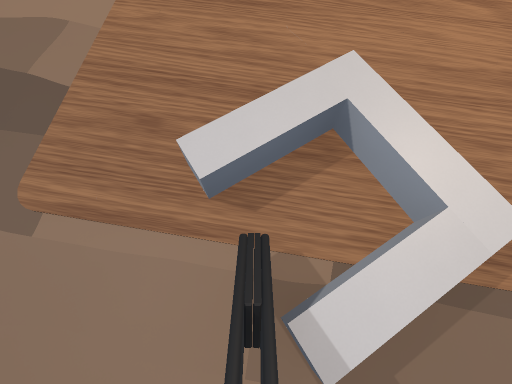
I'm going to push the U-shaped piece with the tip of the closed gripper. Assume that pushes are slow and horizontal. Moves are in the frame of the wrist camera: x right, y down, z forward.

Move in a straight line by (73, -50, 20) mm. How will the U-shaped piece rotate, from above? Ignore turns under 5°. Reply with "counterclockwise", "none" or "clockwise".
none

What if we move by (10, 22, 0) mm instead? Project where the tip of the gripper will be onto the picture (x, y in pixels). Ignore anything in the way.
(278, 310)

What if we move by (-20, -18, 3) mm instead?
(204, 205)
